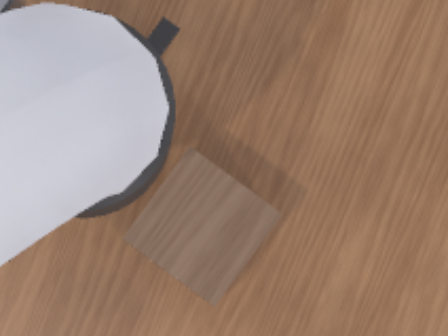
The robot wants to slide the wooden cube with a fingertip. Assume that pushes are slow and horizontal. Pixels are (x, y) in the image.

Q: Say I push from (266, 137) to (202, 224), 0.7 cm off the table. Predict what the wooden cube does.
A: It slides along with almost no turn.
